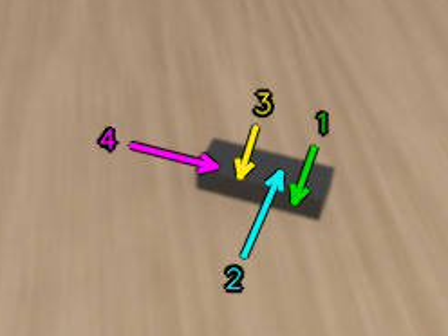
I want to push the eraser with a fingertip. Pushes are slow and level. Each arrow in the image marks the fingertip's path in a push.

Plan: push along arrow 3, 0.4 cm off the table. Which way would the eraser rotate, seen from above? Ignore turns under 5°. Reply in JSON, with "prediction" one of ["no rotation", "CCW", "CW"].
{"prediction": "CCW"}
